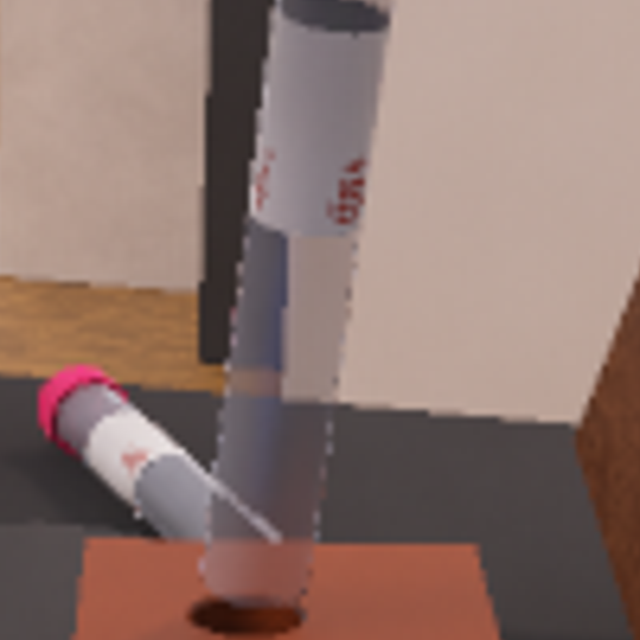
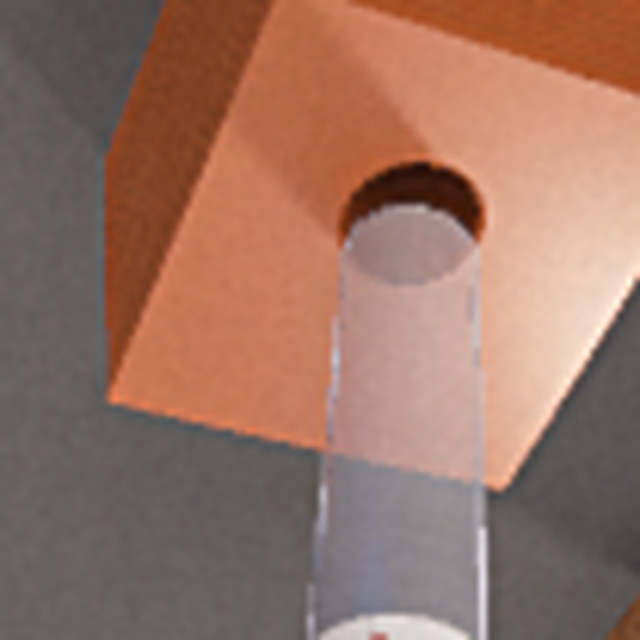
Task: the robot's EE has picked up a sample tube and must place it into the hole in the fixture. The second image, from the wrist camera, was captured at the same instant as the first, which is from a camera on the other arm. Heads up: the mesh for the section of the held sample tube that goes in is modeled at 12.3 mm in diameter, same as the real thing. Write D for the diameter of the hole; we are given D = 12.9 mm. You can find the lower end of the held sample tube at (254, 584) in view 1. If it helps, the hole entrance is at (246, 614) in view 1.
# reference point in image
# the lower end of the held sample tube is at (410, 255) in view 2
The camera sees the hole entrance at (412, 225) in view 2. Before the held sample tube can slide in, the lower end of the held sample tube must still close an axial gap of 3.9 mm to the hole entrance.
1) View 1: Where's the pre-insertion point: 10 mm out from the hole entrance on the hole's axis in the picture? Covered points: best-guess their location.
(249, 531)

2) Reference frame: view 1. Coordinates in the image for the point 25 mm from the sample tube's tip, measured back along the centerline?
(281, 388)

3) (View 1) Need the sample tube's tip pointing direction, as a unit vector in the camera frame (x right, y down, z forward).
[-0.16, 0.91, 0.39]

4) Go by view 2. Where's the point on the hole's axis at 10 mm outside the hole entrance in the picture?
(431, 292)

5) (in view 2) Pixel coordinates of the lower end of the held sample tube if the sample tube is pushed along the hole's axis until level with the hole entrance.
(403, 230)

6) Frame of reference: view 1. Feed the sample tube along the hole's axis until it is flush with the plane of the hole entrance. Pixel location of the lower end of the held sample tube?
(253, 616)

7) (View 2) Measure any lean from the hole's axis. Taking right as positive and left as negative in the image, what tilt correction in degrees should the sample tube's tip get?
-10°

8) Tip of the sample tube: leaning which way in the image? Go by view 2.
Right
